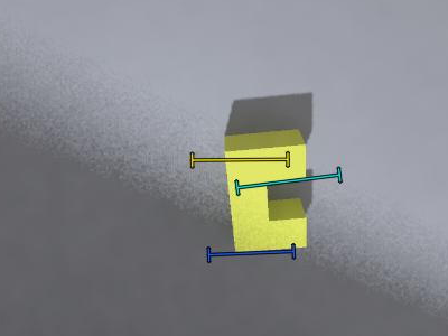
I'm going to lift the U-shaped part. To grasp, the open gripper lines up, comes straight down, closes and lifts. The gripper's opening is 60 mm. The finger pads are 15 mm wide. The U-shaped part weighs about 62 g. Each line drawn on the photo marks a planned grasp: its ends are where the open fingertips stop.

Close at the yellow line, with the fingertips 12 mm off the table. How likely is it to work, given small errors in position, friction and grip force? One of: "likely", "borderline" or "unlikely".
unlikely
